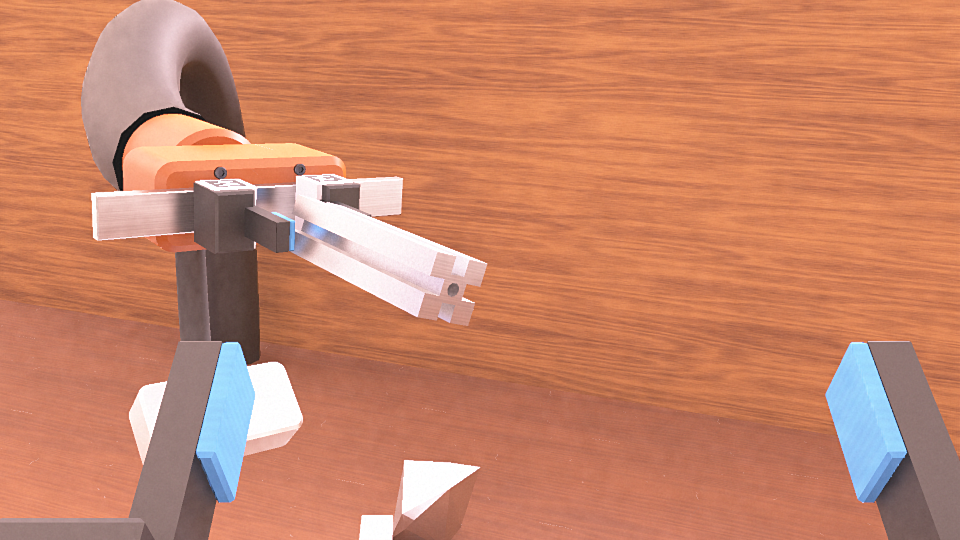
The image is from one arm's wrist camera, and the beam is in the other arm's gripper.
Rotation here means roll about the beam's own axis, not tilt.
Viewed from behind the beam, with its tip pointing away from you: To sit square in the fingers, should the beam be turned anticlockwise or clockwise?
clockwise
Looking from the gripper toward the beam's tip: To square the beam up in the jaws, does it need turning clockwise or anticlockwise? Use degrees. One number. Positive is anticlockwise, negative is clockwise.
-17
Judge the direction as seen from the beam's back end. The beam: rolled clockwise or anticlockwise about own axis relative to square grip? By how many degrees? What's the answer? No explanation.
anticlockwise, 17 deg
